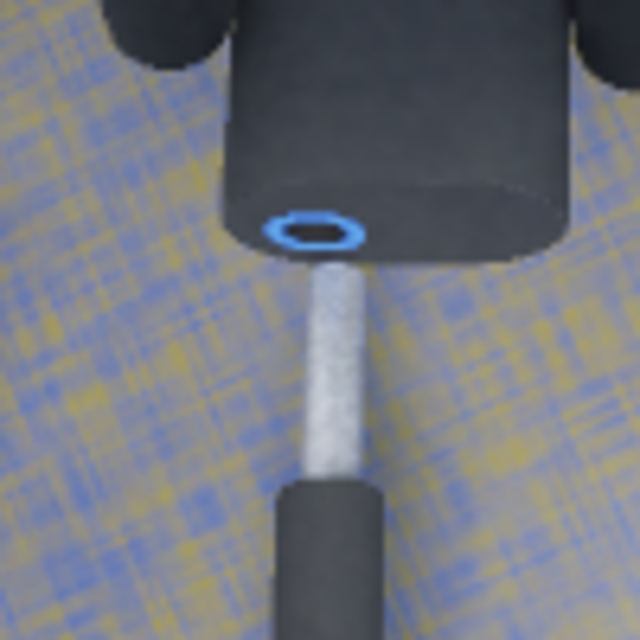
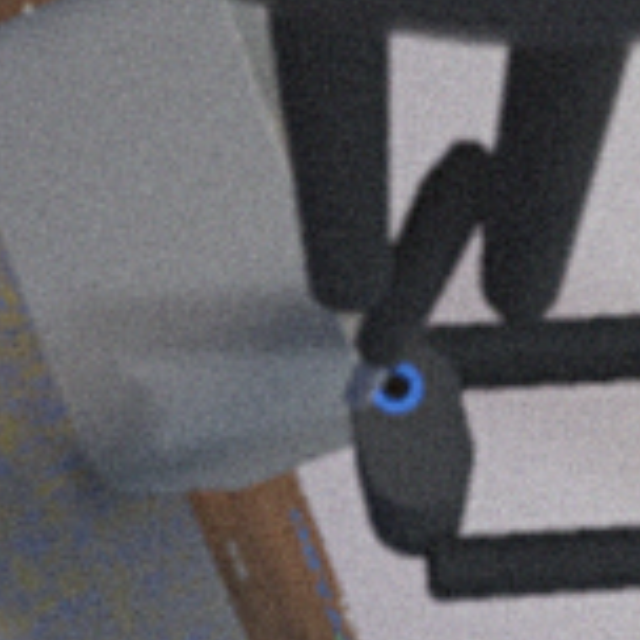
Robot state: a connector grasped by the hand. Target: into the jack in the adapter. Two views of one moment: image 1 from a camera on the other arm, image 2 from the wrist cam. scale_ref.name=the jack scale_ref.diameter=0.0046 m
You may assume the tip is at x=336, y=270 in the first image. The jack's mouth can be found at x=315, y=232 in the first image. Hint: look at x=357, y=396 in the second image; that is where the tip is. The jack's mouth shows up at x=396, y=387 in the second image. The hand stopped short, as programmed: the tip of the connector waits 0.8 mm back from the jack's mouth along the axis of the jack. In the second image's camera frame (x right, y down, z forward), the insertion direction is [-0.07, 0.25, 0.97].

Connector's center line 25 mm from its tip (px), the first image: x=328, y=596
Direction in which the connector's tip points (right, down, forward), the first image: [-0.01, -0.88, 0.47]
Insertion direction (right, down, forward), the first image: [0.03, -0.96, 0.29]
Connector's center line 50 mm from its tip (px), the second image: x=444, y=214
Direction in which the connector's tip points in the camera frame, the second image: [-0.26, 0.23, 0.94]
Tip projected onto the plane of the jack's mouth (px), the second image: x=357, y=398
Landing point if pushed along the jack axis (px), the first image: x=336, y=260
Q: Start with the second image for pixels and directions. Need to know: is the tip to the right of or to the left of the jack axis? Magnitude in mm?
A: Left, 5.2 mm
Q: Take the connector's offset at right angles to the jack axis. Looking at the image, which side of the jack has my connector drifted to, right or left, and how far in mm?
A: Left, 5.2 mm
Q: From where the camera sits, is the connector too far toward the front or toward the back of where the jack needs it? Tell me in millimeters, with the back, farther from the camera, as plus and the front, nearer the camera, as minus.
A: -1.6 mm
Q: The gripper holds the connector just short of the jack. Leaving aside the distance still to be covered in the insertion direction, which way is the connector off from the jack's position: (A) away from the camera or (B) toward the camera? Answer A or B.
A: B
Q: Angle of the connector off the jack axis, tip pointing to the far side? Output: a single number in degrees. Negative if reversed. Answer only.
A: 1
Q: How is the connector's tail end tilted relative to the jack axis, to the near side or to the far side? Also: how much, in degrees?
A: Near side, 1°
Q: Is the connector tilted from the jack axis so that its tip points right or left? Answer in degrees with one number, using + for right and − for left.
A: -11
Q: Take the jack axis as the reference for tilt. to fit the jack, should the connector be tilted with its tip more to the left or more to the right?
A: right
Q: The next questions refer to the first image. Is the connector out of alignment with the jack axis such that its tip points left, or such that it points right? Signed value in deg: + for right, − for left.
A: -1
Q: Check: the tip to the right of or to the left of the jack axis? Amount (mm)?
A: Right, 1.6 mm
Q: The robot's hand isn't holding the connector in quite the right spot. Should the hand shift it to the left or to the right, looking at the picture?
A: It should shift it to the left.
